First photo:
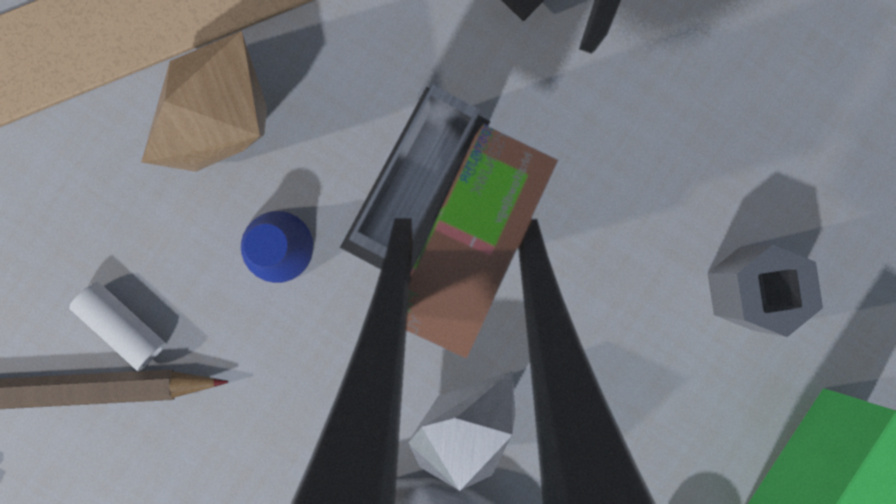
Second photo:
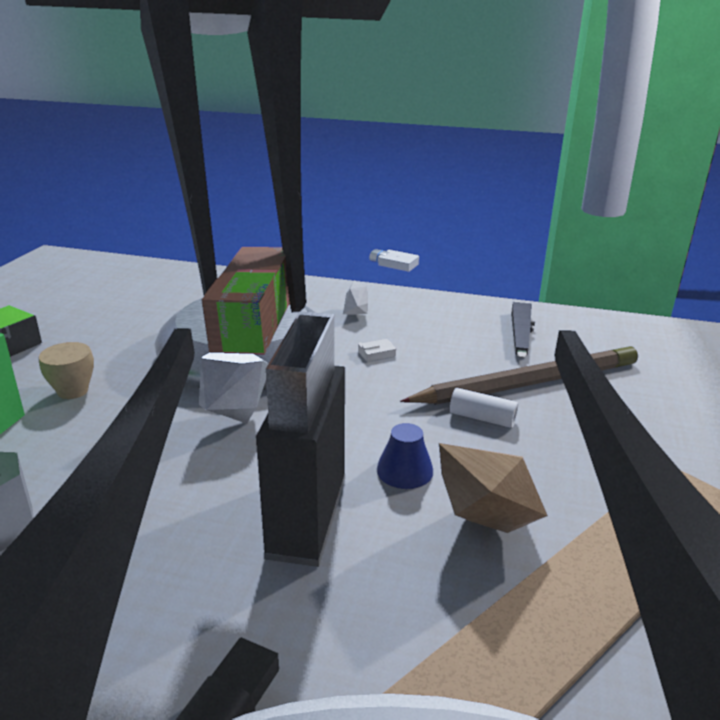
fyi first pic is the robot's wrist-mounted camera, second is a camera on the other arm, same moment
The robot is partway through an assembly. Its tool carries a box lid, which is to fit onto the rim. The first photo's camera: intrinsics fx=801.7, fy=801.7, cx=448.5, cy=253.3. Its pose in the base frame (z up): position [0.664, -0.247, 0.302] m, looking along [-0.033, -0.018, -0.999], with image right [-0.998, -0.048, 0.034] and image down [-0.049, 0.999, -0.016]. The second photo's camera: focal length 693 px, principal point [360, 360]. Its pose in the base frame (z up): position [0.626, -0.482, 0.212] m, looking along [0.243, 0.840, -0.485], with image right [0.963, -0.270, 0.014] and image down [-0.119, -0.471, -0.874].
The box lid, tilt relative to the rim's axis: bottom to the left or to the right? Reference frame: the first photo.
left
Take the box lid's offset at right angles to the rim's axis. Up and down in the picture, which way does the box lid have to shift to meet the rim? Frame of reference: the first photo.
Up
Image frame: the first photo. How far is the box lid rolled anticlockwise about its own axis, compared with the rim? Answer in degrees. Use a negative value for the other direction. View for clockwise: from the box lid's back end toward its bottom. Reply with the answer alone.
+3
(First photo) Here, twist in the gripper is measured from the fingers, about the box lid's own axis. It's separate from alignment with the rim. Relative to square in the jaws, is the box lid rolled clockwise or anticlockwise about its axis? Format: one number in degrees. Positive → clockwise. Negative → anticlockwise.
+25
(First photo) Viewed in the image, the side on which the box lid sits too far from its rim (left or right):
Right
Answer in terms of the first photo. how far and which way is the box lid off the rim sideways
13 mm right
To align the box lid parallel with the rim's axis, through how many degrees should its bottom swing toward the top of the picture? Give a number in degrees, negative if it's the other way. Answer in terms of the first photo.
-1
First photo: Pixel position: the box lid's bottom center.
[467, 242]
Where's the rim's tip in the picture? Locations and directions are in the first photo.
[414, 174]
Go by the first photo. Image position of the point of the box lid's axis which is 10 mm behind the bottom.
[471, 241]
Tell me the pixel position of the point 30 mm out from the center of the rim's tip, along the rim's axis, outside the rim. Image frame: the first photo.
[413, 158]
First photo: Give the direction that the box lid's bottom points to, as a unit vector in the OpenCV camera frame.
[-0.07, 0.00, 1.00]
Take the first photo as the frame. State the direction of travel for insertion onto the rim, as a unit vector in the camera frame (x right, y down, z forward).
[-0.03, 0.02, 1.00]
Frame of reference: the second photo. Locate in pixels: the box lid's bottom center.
[255, 322]
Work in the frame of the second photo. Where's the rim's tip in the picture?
[302, 339]
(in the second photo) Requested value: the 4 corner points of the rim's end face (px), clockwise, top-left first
[299, 311], [334, 314], [306, 372], [265, 368]
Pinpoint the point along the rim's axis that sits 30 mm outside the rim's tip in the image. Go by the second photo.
[300, 258]
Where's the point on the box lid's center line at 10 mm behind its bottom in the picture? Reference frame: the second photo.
[252, 296]
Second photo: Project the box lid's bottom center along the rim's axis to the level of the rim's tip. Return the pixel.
[255, 323]
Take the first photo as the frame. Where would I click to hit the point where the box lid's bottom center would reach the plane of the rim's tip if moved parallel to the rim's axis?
[467, 242]
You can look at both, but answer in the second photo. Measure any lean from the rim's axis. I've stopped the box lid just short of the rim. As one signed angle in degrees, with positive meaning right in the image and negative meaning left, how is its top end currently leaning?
-2°
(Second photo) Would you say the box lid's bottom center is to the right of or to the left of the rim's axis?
left
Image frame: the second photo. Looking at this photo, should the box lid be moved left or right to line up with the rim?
It should be moved right.
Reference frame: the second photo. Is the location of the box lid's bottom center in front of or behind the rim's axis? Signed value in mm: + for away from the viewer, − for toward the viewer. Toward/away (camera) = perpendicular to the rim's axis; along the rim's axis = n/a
+14
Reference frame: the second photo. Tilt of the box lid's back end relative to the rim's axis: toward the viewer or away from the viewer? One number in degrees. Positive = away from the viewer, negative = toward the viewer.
+1
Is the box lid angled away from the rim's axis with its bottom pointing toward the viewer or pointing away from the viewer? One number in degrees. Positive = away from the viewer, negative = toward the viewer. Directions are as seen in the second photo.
-1
